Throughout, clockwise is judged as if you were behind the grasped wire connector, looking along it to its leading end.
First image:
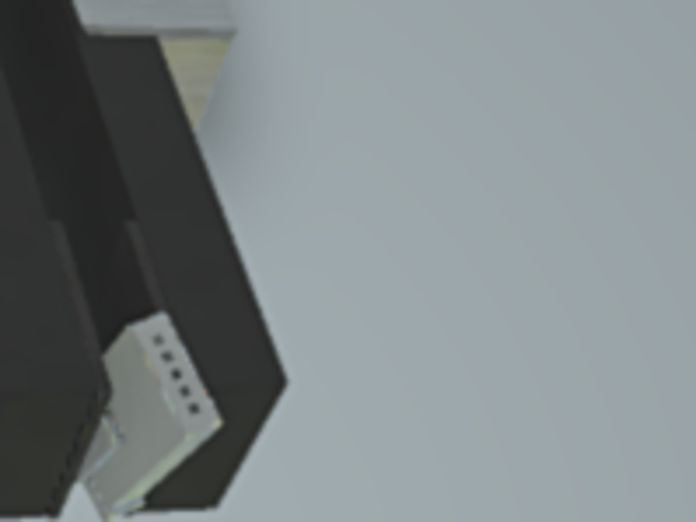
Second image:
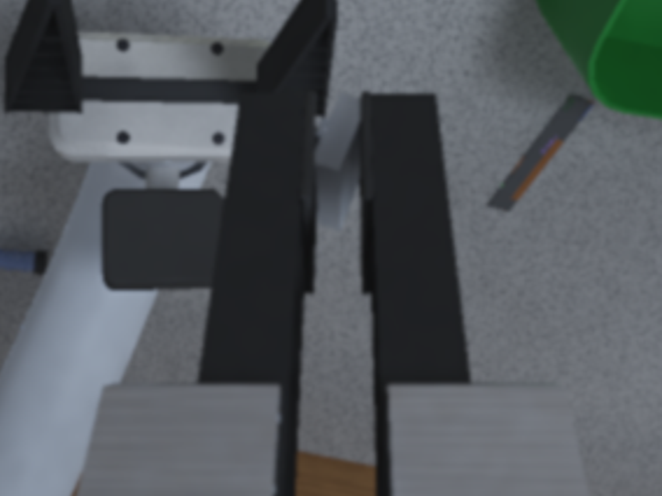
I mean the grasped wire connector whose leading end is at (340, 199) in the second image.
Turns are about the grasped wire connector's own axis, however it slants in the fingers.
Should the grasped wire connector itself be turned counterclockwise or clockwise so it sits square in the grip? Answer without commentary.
counterclockwise
